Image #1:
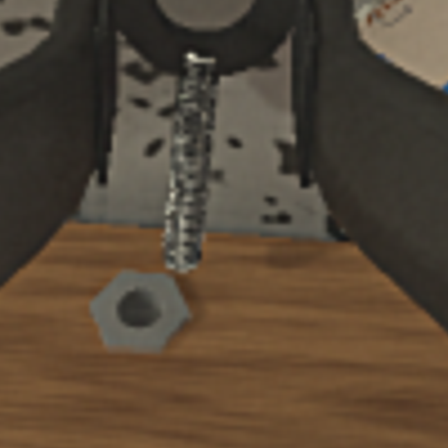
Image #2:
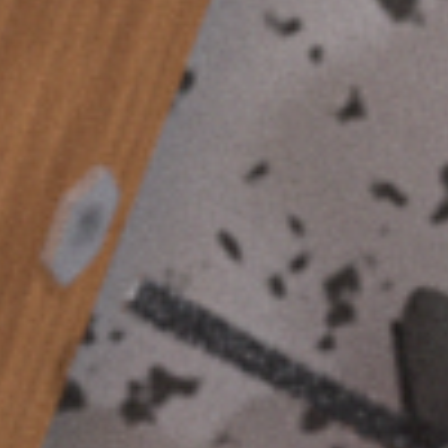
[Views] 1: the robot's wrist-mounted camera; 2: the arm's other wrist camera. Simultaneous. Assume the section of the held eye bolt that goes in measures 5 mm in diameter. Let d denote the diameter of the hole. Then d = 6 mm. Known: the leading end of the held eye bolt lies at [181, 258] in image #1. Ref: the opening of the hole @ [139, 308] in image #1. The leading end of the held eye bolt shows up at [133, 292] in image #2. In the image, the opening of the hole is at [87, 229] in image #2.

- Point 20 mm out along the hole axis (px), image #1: [133, 201]
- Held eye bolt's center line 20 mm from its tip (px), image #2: [304, 384]
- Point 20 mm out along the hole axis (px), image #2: [266, 314]
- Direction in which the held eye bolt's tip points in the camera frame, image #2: [-0.88, -0.47, 0.06]
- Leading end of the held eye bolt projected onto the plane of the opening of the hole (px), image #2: [86, 269]
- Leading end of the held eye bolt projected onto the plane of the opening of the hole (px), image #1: [182, 287]
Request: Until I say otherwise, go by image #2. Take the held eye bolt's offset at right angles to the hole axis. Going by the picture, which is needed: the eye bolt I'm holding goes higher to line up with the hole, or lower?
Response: higher
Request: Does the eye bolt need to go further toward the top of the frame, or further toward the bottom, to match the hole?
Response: Further toward the top
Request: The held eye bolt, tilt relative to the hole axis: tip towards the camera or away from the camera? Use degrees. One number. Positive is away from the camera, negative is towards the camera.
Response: -6
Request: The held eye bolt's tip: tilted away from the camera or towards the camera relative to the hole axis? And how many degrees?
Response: Towards, 6 degrees
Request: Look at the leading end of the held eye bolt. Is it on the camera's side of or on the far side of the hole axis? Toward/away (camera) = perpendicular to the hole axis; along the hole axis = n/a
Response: Far side
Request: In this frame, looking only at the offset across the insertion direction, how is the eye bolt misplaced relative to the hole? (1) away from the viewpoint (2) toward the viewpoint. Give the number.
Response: 1
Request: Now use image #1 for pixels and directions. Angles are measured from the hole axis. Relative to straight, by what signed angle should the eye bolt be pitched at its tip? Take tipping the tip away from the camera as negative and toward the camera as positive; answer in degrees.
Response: -4°
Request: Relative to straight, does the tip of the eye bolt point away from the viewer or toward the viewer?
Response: toward
